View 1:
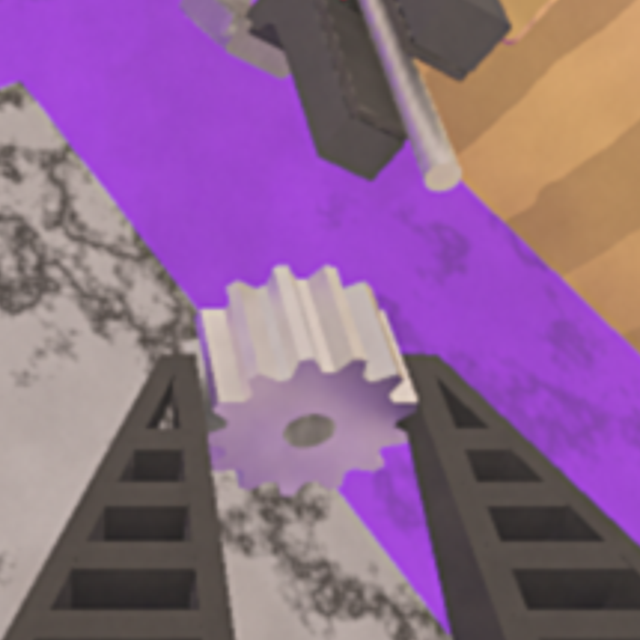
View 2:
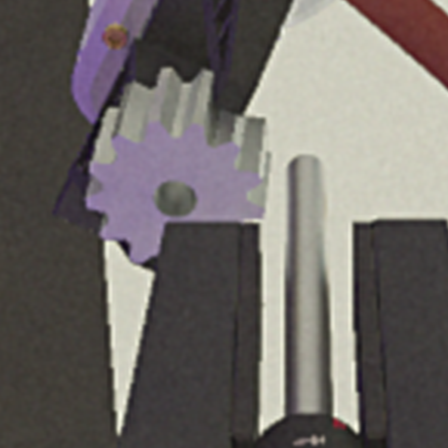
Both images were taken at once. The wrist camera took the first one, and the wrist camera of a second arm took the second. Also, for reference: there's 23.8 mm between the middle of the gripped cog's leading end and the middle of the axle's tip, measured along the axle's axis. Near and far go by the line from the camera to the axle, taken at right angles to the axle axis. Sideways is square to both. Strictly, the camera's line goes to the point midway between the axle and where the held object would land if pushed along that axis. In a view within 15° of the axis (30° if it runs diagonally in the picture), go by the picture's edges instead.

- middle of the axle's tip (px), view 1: (443,177)
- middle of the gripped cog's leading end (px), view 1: (284,339)
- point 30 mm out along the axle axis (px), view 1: (501,328)
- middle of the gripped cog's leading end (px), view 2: (175,199)
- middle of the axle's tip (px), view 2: (305,171)
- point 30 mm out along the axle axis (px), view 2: (304,67)
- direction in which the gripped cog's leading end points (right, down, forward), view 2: [-0.05, 0.55, -0.84]
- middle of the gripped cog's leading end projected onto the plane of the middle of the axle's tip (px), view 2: (163,291)
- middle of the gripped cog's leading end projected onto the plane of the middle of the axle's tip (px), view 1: (262,223)
